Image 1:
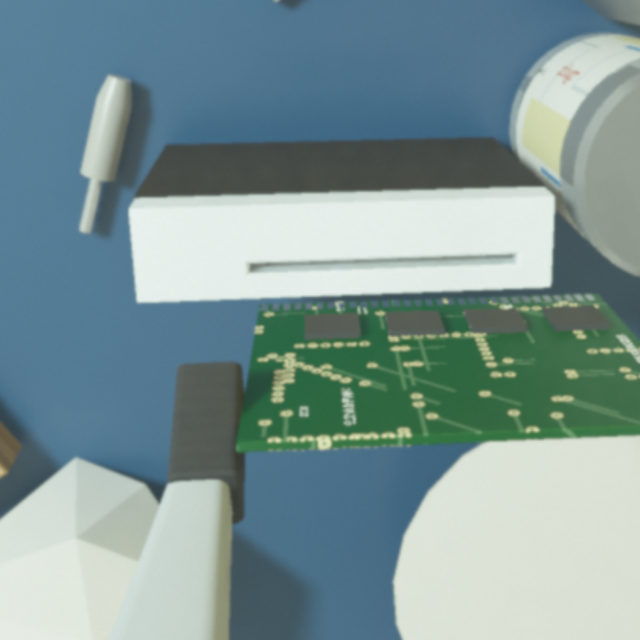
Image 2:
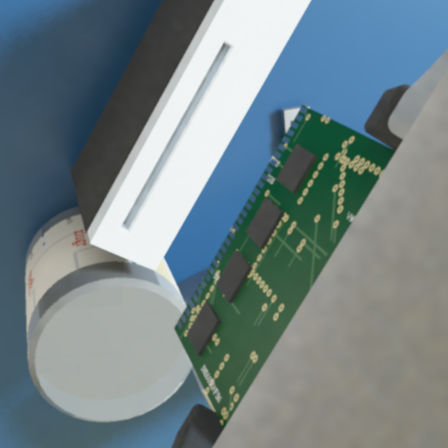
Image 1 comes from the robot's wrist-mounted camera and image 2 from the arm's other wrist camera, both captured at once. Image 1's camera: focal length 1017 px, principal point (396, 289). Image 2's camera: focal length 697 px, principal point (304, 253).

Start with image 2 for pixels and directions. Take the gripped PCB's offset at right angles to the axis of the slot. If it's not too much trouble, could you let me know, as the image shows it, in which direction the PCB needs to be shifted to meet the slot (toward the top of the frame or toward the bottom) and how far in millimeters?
Toward the top of the frame, 7.7 mm
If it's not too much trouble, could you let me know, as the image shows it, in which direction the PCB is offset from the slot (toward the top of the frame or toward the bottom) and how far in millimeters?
Toward the bottom of the frame, 7.7 mm
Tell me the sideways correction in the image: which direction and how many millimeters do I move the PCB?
Left, 4.8 mm
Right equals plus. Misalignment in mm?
4.8 mm
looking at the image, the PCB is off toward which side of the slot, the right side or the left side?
the right side
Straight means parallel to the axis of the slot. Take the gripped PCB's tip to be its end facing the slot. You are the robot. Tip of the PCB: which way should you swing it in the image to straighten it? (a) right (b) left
a
